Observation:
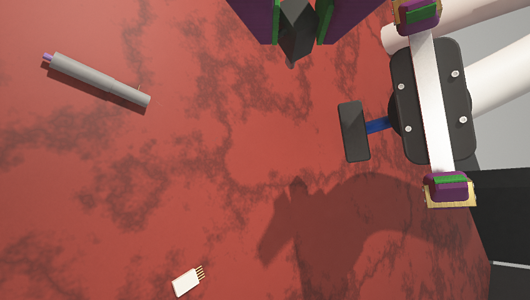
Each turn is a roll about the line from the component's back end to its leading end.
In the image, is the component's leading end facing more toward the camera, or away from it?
away
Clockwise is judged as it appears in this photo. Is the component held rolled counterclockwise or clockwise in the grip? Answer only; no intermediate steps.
counterclockwise
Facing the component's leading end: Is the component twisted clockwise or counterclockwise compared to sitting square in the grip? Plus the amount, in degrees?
30° clockwise
